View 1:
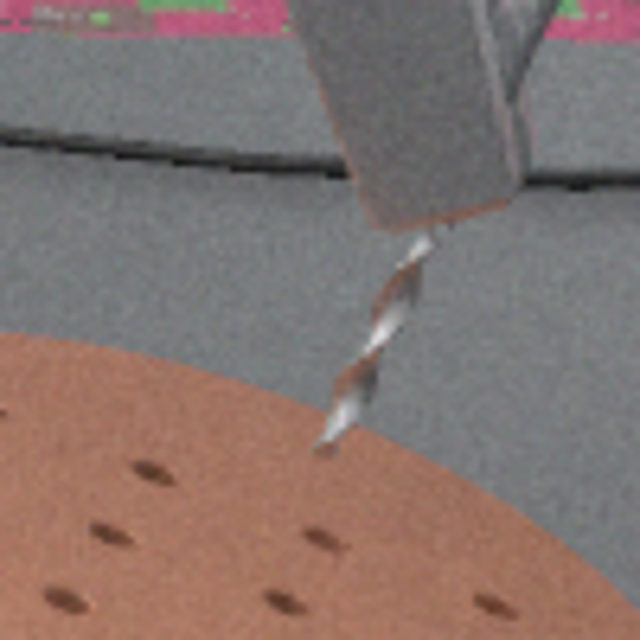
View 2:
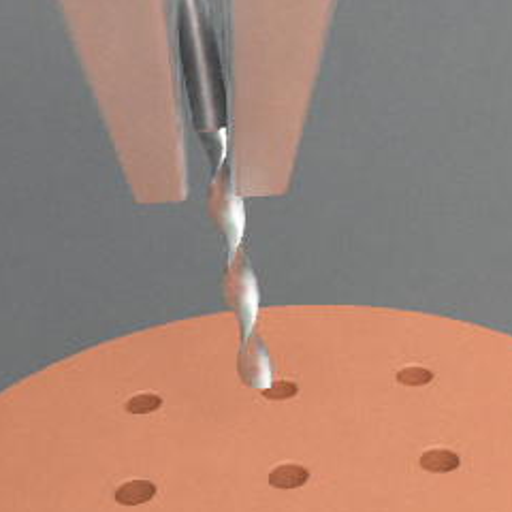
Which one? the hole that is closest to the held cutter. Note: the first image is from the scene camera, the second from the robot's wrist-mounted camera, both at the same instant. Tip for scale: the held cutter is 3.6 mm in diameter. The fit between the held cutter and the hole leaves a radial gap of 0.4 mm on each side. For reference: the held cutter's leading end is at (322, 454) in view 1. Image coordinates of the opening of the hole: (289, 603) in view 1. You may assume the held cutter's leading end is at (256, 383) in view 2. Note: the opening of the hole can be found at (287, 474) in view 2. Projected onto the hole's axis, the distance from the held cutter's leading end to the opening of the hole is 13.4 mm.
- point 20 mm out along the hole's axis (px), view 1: (364, 405)
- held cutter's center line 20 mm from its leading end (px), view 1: (417, 253)
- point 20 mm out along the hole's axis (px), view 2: (273, 316)
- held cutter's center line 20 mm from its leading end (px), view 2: (226, 206)
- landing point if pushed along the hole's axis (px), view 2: (267, 488)
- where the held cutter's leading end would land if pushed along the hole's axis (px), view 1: (273, 585)
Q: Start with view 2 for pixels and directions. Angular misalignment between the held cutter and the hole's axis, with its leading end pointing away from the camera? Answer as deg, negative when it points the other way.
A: -4
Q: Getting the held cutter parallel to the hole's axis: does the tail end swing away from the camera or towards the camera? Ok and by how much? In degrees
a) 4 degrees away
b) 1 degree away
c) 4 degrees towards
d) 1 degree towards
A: c
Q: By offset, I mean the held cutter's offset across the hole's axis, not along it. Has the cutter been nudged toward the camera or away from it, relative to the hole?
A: Toward it
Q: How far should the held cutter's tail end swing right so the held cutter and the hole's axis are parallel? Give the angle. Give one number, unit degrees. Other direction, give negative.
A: +4
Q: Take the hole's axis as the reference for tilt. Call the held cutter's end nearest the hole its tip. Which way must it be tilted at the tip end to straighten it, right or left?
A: left
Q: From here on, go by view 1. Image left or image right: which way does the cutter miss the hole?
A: Image left
